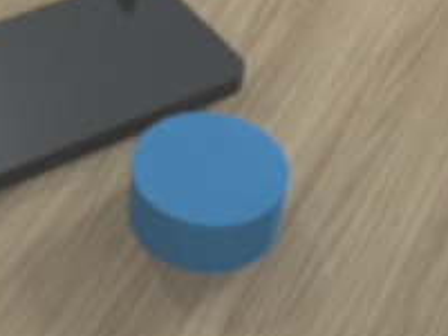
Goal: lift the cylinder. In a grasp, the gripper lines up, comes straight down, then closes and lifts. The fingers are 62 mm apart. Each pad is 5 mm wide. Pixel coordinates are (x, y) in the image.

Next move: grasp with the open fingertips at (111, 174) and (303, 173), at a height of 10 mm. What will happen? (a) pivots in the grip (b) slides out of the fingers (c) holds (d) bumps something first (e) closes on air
c
